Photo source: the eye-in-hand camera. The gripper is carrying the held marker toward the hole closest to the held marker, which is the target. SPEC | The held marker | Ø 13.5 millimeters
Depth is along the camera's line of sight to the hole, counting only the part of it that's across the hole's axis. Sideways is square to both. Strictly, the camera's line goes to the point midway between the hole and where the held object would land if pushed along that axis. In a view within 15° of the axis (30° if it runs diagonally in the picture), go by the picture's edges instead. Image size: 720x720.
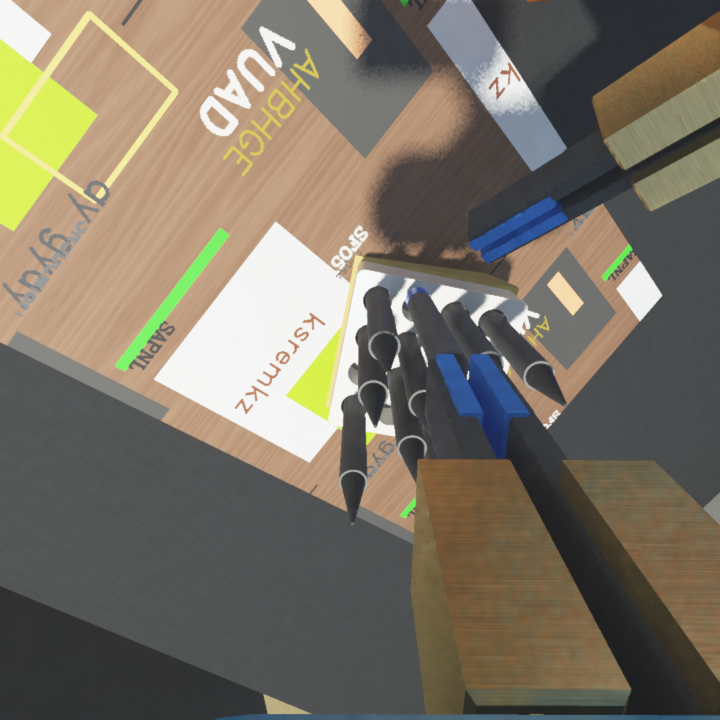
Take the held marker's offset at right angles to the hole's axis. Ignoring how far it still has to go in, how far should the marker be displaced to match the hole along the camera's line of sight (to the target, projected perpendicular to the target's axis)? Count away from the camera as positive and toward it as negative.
+6.9 mm
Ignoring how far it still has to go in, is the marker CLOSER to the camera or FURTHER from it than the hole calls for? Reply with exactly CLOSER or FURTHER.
CLOSER
